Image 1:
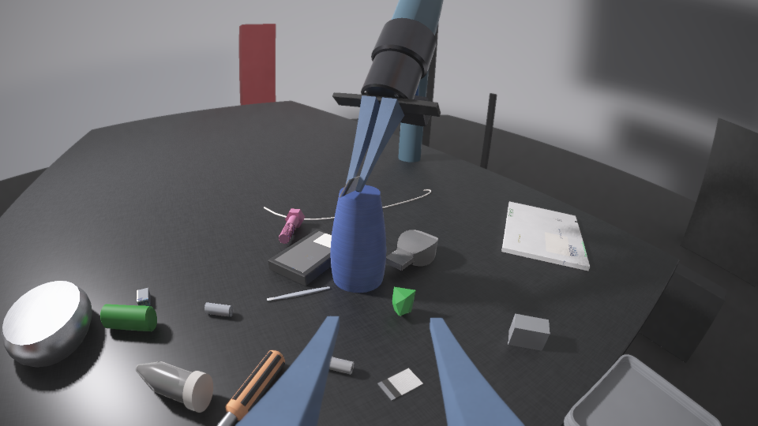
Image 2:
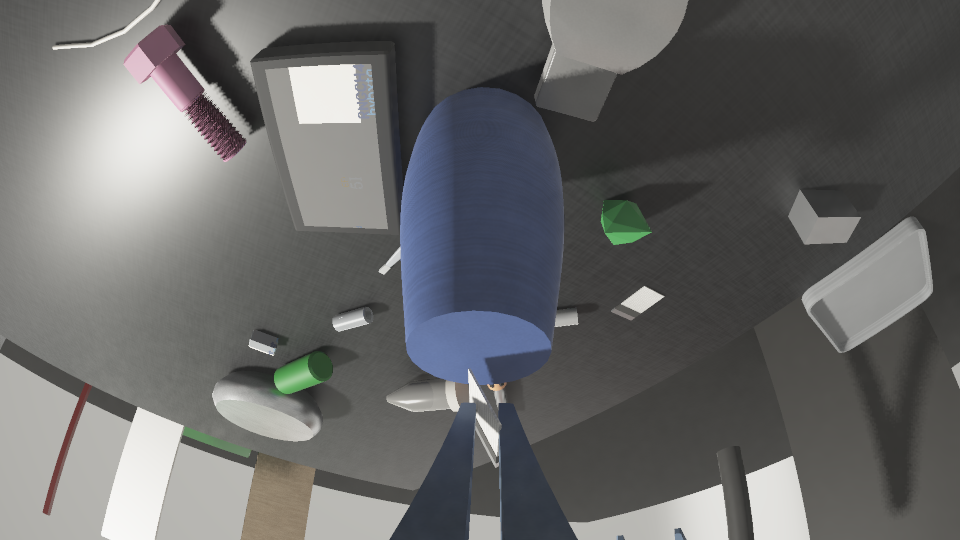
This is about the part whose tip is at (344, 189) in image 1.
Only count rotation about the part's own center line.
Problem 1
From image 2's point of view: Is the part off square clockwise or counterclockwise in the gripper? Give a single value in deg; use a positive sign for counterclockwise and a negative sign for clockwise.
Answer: 26

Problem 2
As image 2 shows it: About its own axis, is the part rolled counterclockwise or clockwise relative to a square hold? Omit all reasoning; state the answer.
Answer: counterclockwise
